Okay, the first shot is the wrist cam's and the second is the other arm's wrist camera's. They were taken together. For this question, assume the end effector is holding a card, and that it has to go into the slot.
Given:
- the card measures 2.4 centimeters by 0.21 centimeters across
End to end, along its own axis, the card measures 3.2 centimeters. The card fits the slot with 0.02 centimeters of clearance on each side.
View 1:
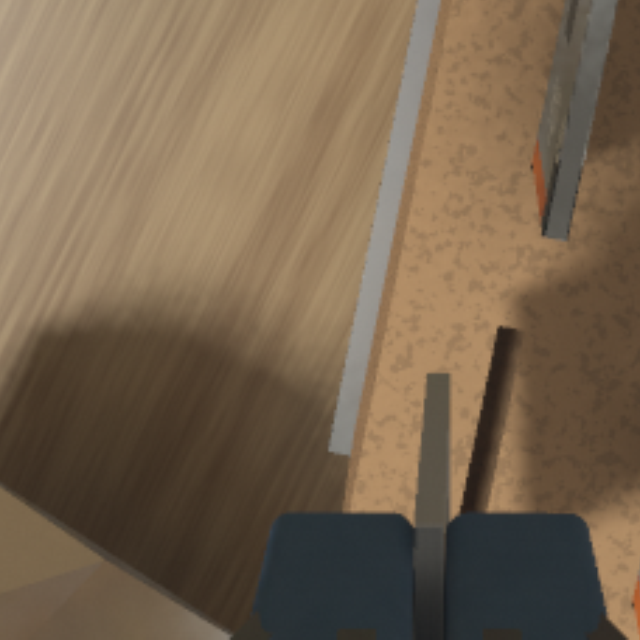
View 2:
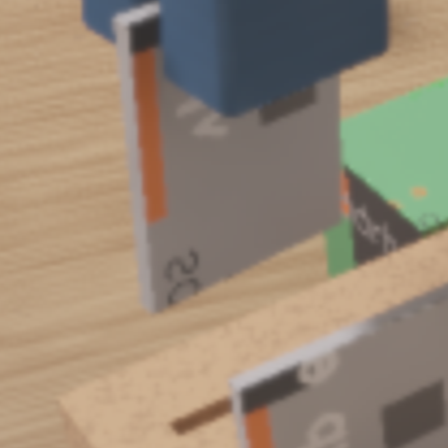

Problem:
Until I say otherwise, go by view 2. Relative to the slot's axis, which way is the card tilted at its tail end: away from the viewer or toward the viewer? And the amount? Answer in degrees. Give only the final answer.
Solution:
away, 3.3 degrees
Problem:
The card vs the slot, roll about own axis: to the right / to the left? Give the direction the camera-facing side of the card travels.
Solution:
right
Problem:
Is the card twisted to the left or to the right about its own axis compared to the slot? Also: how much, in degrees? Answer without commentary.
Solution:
right, 10.9 degrees
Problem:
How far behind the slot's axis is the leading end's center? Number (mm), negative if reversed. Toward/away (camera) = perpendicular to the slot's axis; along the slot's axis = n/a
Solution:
4.0
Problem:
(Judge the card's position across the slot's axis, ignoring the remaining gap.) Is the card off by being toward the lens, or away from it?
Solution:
Away from the lens, 4.0 mm.
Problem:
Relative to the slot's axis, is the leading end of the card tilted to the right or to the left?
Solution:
left
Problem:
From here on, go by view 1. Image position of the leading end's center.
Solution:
[438, 510]
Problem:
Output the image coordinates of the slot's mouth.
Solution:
[485, 451]
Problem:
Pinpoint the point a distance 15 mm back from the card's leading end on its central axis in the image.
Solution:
[433, 588]
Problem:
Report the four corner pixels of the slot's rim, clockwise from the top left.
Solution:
[498, 325], [524, 330], [473, 575], [447, 570]
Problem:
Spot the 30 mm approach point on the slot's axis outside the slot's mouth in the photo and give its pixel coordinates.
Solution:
[490, 631]
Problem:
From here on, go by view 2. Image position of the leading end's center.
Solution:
[246, 264]
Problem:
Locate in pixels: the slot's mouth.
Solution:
[280, 381]
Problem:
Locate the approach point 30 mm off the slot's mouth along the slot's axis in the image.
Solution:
[247, 147]
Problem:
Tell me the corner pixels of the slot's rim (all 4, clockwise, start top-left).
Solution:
[167, 423], [375, 329], [387, 342], [178, 437]
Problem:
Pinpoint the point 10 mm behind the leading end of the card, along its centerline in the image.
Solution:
[241, 181]
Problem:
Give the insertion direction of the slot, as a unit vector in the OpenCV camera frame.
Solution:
[-0.02, 0.79, 0.61]
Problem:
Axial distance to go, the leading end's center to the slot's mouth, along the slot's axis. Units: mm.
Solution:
12.9 mm
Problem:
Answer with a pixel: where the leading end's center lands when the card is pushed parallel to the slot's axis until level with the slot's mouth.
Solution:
[260, 359]
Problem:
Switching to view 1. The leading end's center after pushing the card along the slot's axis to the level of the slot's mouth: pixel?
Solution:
[440, 443]
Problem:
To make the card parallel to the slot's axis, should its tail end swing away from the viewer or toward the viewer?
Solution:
away
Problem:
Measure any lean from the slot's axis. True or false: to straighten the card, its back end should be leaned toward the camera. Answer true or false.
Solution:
false
